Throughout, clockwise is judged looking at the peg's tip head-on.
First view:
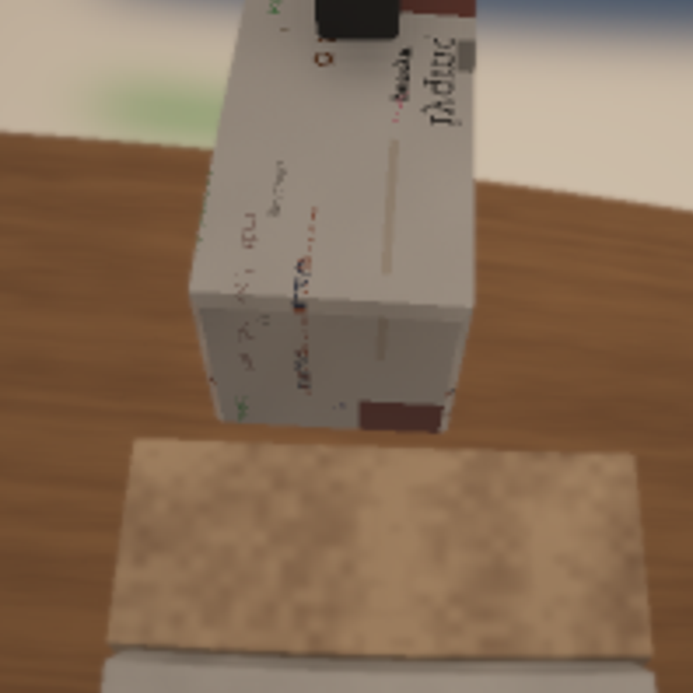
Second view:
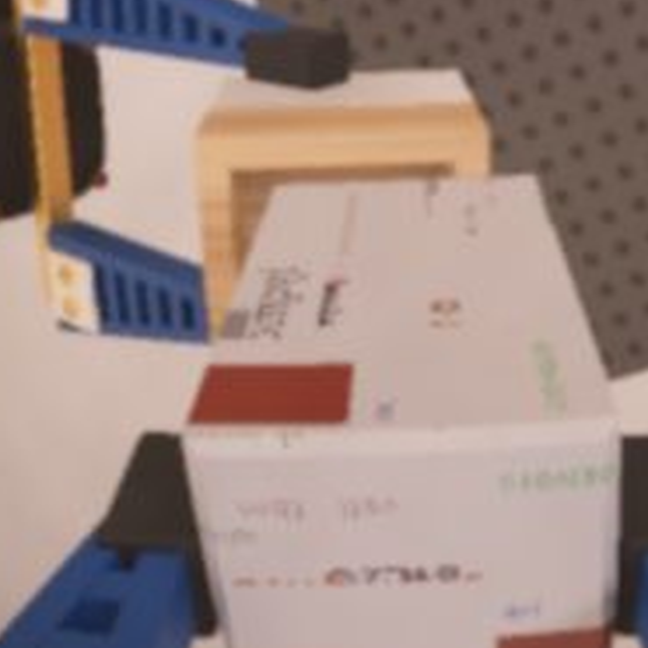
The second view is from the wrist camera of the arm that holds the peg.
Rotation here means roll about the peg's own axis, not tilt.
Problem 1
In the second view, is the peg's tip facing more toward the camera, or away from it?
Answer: Away
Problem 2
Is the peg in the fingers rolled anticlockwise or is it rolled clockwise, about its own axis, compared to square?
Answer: Clockwise
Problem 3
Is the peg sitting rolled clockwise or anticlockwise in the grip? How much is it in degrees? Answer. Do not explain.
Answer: Clockwise, 3 deg
